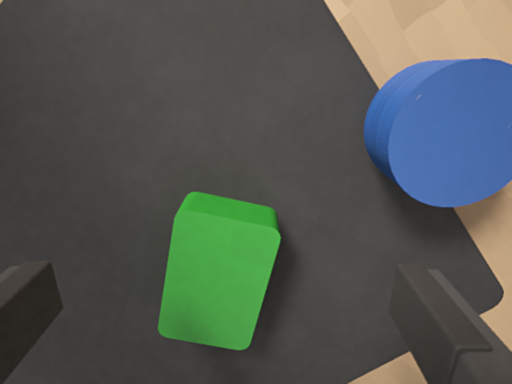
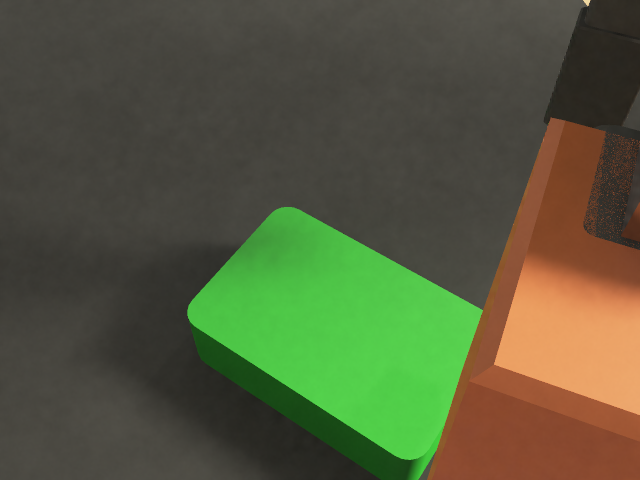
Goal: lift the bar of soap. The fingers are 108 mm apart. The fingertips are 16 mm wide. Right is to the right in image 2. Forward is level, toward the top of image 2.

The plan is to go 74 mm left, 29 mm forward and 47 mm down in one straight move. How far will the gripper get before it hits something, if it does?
All the way
